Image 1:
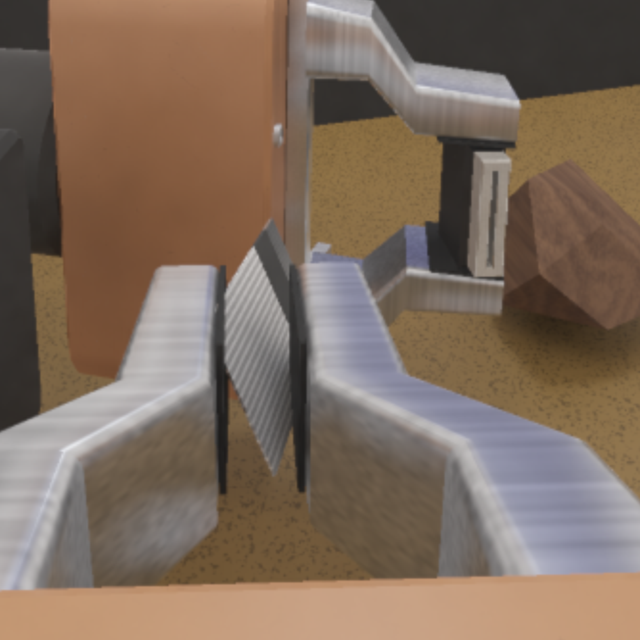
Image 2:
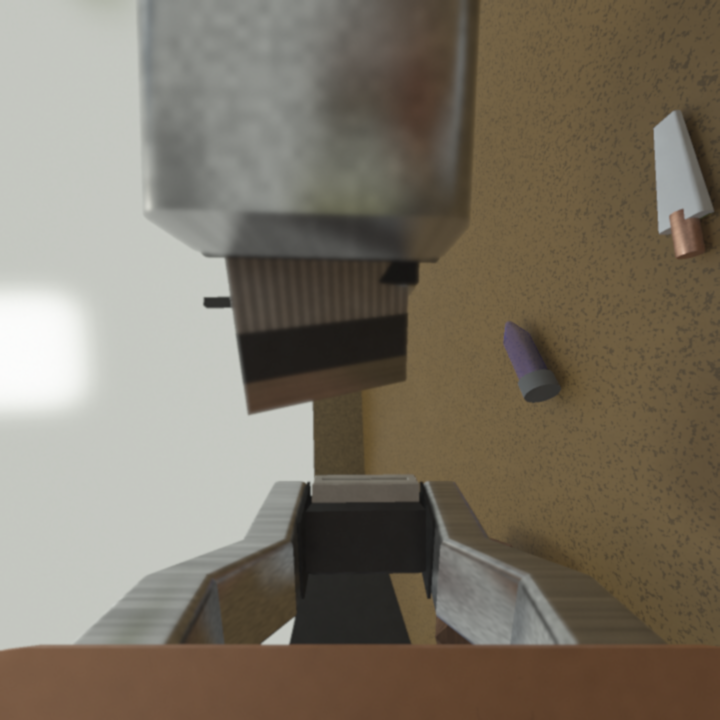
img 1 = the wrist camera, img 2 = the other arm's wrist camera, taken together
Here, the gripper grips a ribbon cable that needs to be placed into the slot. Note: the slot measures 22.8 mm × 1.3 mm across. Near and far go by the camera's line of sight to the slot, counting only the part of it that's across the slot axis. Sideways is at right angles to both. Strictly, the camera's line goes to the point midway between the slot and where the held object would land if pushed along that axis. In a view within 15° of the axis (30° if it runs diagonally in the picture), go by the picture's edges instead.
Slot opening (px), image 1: [493, 220]
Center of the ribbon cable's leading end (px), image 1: [296, 276]
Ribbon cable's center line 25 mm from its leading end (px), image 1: [251, 374]
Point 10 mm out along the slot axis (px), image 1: [511, 245]
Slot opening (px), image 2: [365, 478]
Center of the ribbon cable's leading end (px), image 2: [334, 395]
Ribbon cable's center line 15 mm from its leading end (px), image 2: [328, 280]
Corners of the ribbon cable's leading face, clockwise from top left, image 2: [249, 412], [402, 379], [404, 381], [250, 414]
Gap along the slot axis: 28 mm
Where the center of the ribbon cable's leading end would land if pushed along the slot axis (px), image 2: [334, 602]
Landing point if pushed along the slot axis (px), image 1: [285, 201]

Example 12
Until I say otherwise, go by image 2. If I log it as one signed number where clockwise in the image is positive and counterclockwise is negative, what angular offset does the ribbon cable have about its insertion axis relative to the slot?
-24°

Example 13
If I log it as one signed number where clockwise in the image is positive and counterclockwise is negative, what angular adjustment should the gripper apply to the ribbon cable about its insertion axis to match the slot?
24°

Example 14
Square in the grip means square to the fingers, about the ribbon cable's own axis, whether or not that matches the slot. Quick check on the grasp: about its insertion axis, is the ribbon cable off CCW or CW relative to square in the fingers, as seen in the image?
CCW

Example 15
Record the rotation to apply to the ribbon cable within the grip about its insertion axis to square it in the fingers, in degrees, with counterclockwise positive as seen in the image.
-24°

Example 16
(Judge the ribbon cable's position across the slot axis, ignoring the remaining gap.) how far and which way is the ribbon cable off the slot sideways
6 mm left

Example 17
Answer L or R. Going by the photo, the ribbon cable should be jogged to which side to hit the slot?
R

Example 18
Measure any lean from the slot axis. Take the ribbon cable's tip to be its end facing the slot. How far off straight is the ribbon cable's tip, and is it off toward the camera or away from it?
19°, away from the camera

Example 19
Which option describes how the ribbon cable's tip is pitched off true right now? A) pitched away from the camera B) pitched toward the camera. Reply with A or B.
A

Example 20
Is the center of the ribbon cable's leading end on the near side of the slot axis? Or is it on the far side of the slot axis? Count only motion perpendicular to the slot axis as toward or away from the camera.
Near side
